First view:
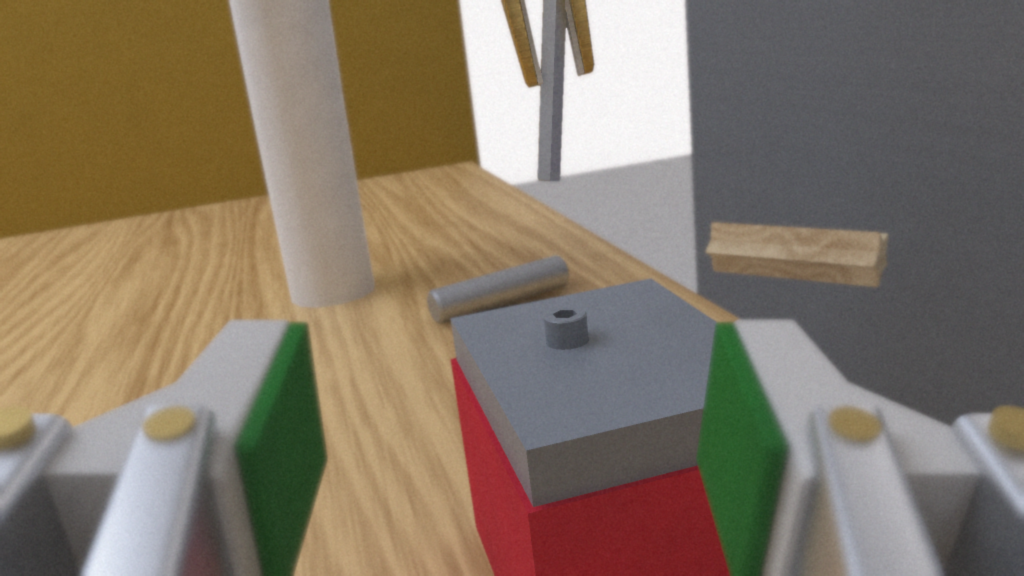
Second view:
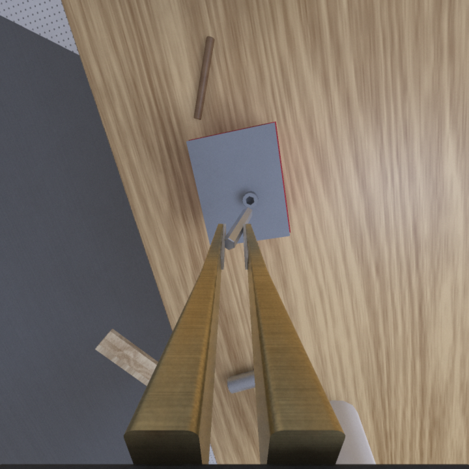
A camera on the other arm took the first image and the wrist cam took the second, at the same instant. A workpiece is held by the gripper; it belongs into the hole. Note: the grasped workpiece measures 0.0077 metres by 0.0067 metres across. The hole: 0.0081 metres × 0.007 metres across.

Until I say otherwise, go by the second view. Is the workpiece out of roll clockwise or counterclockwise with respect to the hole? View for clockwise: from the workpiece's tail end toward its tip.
Clockwise
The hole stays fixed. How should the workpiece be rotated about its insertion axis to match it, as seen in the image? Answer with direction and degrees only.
counterclockwise 11 degrees
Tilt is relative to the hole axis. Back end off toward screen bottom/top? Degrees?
Toward screen bottom, 7°
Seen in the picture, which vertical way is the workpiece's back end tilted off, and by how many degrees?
Down, 7°
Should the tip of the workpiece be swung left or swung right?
It should be swung left.
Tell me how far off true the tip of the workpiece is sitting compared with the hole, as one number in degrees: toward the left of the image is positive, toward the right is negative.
-9°
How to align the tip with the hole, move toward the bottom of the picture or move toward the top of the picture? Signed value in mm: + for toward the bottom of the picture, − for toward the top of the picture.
-0.2
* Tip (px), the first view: (548, 180)
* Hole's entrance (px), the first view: (564, 313)
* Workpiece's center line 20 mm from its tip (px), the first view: (550, 112)
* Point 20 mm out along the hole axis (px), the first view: (558, 253)
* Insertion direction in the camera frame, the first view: [0.11, 0.94, 0.32]
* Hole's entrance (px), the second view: (250, 200)
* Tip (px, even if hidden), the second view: (248, 212)
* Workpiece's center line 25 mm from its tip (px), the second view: (240, 225)
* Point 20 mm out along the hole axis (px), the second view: (248, 205)
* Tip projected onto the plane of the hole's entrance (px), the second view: (250, 200)
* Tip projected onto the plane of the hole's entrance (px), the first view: (562, 314)
